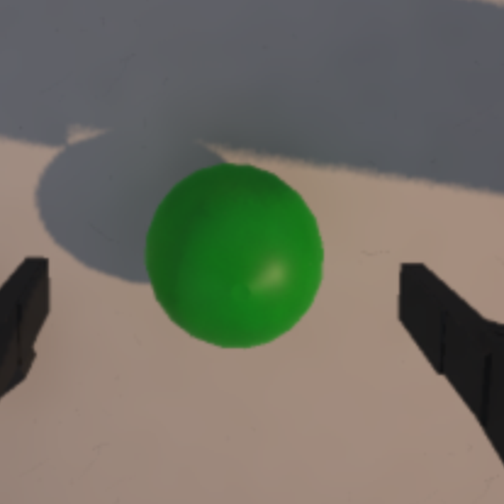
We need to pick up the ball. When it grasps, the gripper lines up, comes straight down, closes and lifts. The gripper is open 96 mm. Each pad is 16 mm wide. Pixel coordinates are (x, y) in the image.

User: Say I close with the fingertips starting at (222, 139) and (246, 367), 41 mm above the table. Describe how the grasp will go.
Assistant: It's held firmly, and lifts cleanly.
